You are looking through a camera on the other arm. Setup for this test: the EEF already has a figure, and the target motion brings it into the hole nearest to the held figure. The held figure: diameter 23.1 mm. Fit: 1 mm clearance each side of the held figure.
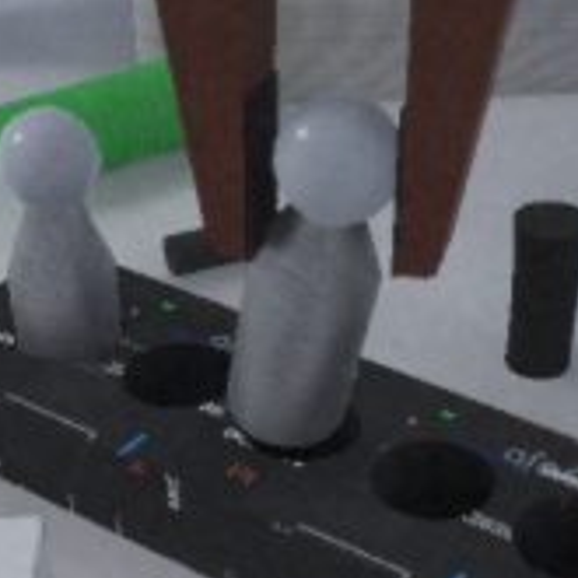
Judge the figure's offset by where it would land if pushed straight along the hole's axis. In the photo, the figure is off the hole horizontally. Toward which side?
The left side

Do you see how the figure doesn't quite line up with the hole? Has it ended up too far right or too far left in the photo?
It's ended up too far left.

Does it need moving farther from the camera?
Yes.

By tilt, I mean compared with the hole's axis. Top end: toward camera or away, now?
toward

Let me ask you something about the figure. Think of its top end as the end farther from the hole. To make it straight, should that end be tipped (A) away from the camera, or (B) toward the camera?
A

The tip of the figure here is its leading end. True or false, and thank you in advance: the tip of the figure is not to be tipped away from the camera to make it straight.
True

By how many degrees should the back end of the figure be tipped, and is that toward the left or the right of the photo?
8.3°, toward the left.
